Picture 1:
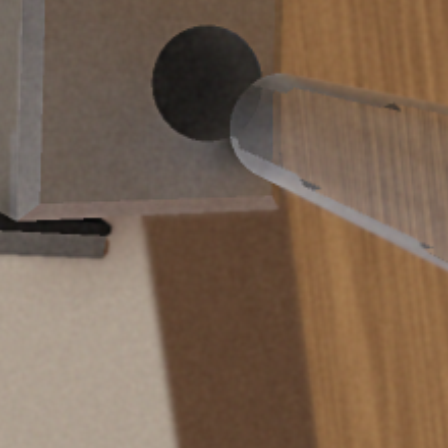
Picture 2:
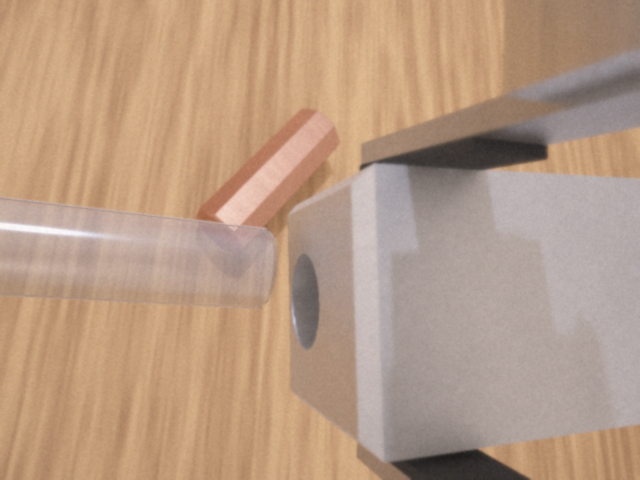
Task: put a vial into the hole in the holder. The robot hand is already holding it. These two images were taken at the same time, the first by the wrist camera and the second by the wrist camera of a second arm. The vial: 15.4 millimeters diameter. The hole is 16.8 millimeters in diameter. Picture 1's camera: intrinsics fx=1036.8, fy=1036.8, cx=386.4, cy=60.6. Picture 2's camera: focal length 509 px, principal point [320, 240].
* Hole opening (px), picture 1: [208, 83]
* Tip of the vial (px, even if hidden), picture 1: [279, 125]
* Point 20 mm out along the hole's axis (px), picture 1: [264, 80]
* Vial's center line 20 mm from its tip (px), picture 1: [330, 143]
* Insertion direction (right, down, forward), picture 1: [-0.50, 0.03, 0.86]
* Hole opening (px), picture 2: [304, 301]
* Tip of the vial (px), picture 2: [265, 268]
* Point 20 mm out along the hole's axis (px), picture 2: [187, 305]
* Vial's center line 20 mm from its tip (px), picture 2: [156, 259]
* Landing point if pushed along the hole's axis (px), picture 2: [290, 268]
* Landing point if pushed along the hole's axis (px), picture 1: [265, 125]
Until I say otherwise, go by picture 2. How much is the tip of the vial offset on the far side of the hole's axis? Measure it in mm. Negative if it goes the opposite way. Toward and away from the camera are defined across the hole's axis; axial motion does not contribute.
9.0
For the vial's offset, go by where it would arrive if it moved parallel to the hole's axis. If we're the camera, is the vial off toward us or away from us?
away from us
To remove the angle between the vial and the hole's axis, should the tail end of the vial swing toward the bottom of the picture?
Yes
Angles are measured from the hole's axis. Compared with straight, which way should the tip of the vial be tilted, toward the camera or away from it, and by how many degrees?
Toward the camera, 5°
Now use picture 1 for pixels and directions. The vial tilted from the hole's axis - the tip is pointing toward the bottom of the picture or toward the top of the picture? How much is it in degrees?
5° up
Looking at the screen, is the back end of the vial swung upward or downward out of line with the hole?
downward
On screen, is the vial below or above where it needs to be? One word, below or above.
below
